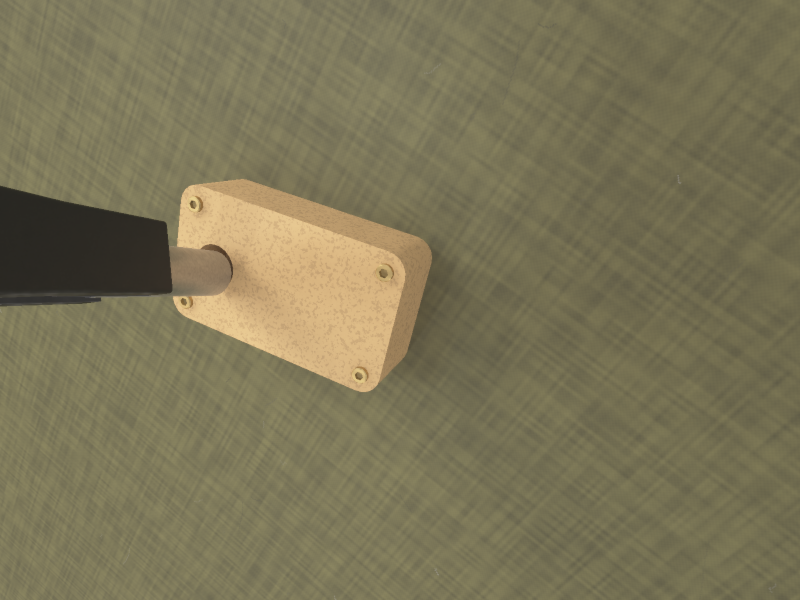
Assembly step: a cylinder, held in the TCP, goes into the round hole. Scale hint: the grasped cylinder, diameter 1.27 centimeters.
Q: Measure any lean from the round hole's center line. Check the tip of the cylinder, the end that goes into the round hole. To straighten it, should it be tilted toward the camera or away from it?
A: Toward the camera
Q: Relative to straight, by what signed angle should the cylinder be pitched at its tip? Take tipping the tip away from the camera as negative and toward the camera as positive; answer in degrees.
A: +9°
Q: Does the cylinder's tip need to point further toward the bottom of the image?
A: No
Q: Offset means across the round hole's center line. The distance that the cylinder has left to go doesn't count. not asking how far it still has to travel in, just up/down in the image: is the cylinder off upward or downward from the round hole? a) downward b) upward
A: a
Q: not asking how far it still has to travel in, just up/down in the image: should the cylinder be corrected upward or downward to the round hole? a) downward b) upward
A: b
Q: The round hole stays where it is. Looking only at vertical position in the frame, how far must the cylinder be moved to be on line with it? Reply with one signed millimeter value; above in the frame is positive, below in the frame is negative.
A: +1.6 mm
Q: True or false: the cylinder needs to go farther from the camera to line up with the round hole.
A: True
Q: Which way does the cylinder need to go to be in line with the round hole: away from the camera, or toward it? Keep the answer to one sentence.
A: It needs to go away from the camera.
